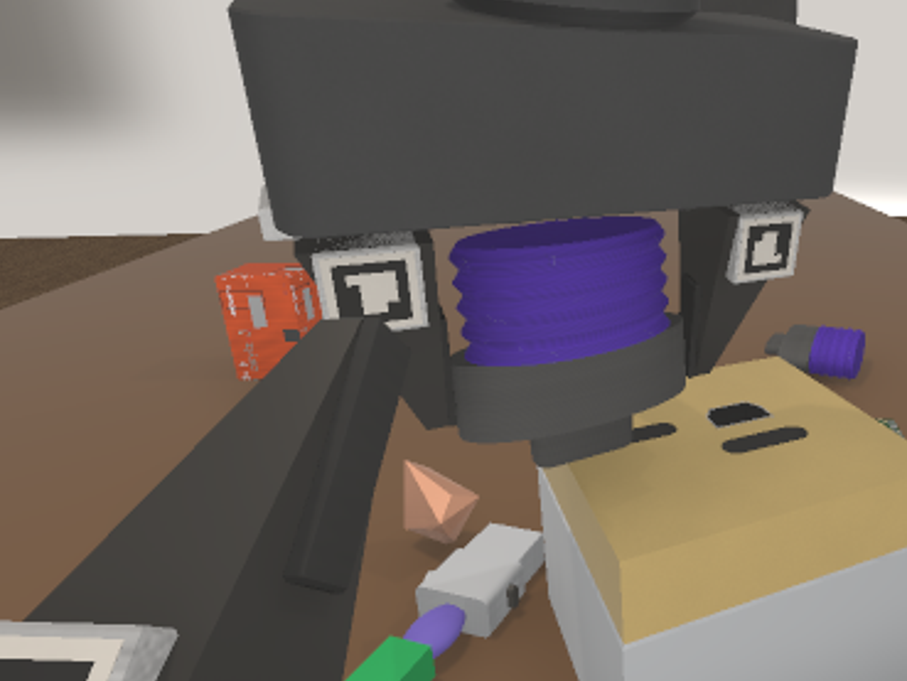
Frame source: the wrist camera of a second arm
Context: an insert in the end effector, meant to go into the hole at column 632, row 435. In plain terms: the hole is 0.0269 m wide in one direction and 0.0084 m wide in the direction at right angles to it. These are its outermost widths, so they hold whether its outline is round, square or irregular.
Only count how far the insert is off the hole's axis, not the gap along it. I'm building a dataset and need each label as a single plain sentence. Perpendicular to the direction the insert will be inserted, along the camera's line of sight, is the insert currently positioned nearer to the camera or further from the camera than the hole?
It is positioned nearer to the camera.

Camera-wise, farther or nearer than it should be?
Nearer

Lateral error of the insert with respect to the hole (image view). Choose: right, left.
Left

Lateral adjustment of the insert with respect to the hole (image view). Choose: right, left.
Right

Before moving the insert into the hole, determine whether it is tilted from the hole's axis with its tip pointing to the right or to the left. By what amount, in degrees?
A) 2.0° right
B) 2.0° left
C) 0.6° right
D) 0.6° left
A

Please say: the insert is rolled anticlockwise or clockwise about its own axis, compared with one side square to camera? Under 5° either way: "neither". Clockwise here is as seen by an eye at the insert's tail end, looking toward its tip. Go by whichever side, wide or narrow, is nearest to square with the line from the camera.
Anticlockwise

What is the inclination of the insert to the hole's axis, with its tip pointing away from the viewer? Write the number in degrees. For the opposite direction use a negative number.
1.1
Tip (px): [584, 450]
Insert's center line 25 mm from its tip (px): [575, 361]

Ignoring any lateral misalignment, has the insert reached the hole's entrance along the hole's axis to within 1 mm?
No
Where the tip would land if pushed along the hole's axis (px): [585, 467]
